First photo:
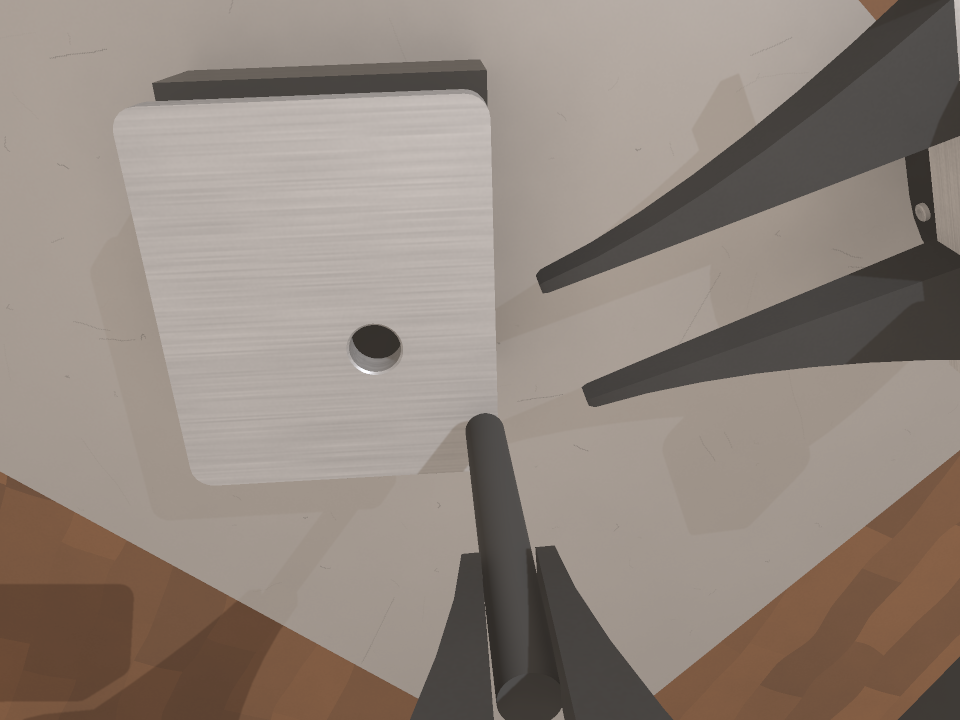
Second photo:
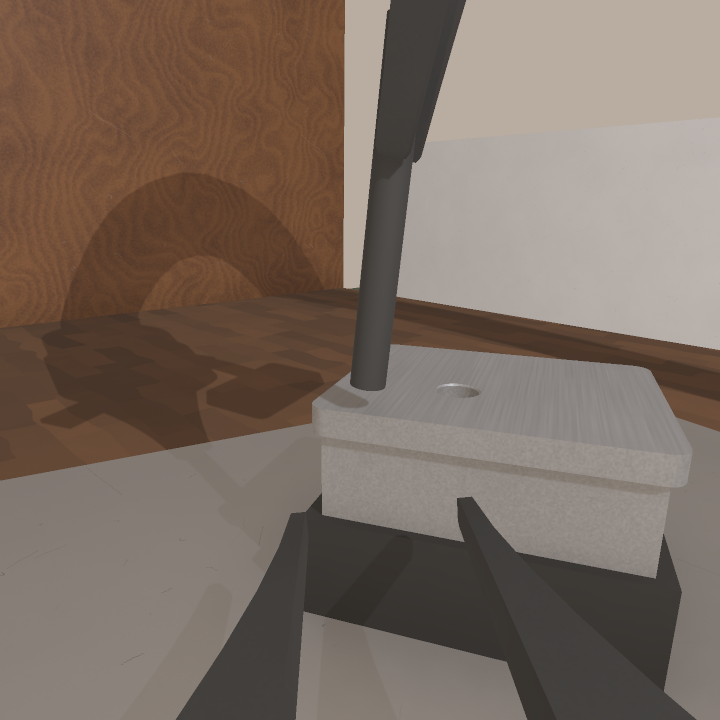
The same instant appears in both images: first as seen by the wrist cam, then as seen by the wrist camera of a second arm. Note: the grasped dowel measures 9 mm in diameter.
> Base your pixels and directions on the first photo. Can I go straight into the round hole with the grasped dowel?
No. Swing the grasped dowel's tail end 6 degrees away from the camera, pivoting on its leading end. Shift the grasped dowel 25.4 mm left and 17.3 mm towards the camera. Then guide it straight in.
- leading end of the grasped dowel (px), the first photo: (484, 430)
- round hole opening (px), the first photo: (374, 349)
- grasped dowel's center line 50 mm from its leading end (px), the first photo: (506, 556)
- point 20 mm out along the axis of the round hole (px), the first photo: (368, 391)
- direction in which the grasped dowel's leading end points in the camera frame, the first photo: [-0.07, -0.34, 0.94]
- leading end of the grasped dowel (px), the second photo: (367, 384)
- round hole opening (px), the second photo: (457, 390)
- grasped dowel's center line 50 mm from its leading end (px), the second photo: (390, 176)
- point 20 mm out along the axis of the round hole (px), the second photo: (462, 320)
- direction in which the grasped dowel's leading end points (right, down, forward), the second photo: [-0.10, 0.95, 0.30]
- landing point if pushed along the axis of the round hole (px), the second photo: (367, 409)
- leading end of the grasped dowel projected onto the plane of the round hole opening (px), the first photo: (483, 416)
